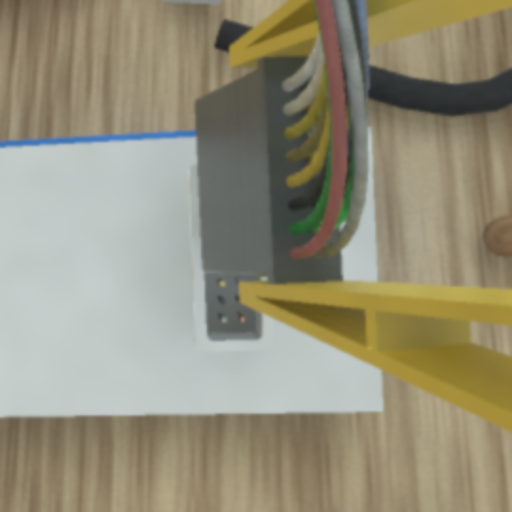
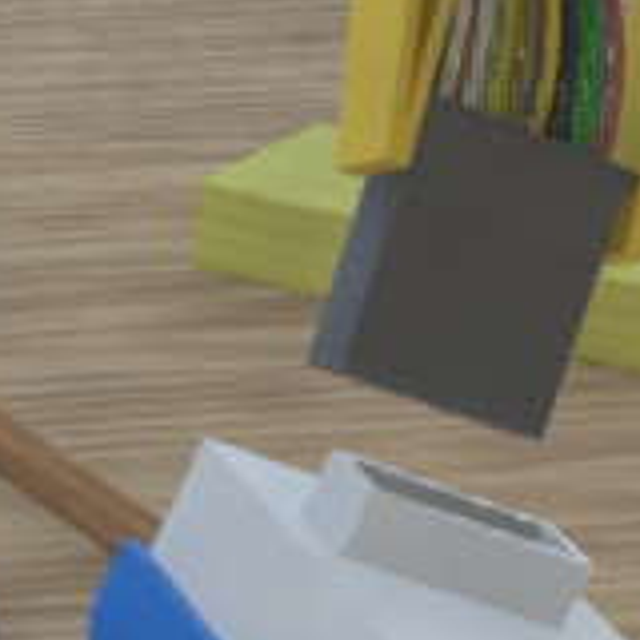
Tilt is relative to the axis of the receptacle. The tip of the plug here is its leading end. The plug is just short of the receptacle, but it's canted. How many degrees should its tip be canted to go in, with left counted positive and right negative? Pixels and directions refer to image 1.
-15.3°
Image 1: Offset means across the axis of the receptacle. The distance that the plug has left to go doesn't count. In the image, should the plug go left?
No
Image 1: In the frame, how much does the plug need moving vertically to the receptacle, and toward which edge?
11.5 mm, toward the bottom edge
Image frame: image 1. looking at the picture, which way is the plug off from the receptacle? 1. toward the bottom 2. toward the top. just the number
2
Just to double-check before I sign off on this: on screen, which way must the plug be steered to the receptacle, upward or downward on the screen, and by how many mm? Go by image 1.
Downward, 11.5 mm
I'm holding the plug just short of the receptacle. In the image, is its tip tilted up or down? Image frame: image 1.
Down
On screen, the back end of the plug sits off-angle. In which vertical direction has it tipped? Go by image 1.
Up
